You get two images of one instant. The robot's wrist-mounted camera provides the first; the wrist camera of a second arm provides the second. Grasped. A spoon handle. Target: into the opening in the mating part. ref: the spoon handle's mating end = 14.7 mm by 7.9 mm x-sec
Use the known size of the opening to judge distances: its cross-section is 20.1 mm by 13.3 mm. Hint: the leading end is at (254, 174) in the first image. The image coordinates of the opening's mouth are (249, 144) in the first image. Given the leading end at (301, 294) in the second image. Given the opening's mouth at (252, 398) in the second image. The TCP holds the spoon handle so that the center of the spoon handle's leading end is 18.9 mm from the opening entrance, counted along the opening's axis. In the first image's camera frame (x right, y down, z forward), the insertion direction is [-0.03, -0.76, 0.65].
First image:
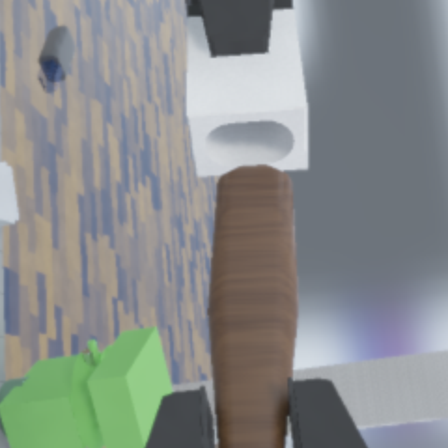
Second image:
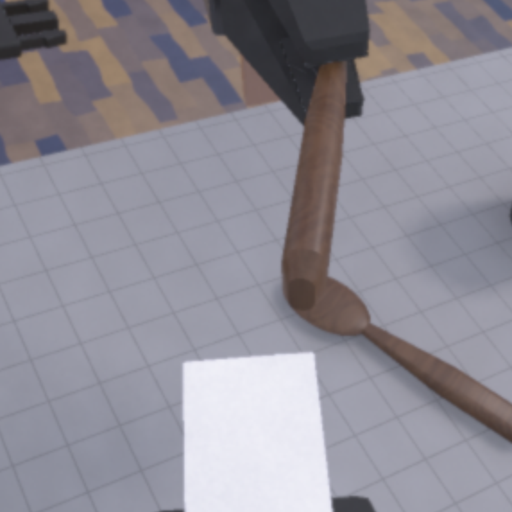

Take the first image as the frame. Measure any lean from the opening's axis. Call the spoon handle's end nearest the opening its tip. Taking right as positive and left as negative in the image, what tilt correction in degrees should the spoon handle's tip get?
-2.5°
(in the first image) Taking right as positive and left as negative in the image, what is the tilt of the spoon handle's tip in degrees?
2.5°
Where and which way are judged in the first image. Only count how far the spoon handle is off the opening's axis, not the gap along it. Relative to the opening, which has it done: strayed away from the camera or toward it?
toward
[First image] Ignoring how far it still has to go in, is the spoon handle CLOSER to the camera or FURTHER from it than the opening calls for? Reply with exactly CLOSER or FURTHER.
CLOSER
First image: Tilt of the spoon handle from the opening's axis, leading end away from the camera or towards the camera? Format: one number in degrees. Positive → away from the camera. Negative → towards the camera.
+11.7
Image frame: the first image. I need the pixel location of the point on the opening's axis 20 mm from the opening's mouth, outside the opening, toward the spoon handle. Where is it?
(253, 210)
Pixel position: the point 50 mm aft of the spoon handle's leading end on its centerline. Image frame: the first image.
(252, 362)
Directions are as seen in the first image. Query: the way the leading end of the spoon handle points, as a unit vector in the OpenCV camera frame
[0.02, -0.61, 0.79]
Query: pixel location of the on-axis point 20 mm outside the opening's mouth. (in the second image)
(246, 296)
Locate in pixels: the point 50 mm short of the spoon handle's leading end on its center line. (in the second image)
(328, 105)
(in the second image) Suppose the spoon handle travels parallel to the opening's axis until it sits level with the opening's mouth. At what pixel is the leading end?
(312, 391)
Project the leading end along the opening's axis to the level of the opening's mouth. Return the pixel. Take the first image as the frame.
(250, 111)
